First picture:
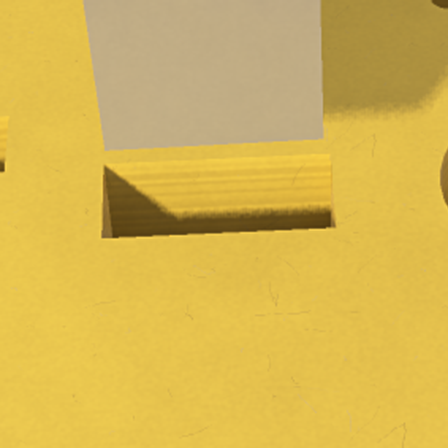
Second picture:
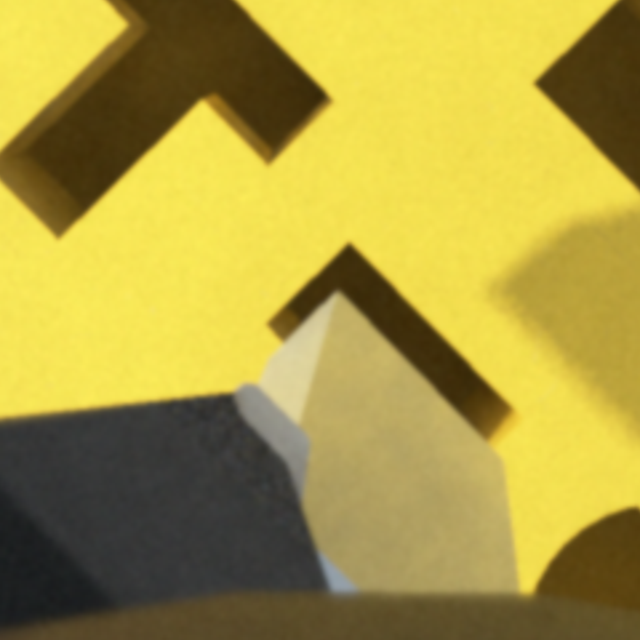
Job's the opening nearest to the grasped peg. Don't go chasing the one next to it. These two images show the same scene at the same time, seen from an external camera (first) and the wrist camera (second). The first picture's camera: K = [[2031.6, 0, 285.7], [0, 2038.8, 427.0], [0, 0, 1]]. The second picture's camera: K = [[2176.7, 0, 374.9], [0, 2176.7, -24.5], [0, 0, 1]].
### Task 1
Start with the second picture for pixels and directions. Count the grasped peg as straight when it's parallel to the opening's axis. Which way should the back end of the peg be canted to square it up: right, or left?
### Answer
It should be canted right.

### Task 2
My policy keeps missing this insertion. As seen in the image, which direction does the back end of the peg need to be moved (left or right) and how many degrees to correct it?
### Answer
Right, 4 degrees

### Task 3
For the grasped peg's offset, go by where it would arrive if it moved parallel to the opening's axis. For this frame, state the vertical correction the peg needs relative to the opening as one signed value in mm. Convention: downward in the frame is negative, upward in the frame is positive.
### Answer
+1.7 mm

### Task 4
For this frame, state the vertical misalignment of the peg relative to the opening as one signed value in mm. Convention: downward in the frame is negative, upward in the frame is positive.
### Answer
-1.7 mm

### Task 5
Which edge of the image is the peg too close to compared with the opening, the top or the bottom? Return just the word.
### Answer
bottom

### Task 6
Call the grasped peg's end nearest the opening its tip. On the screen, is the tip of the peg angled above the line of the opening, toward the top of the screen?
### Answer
Yes

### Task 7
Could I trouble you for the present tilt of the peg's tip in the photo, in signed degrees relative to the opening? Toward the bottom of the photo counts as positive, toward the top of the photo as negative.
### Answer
-3°

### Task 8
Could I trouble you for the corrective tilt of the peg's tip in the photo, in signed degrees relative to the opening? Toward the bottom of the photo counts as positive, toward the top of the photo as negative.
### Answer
+3°

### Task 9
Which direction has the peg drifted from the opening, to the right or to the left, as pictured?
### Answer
It has drifted to the left.

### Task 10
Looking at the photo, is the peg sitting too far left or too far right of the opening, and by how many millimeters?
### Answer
Too far left, 1.5 mm
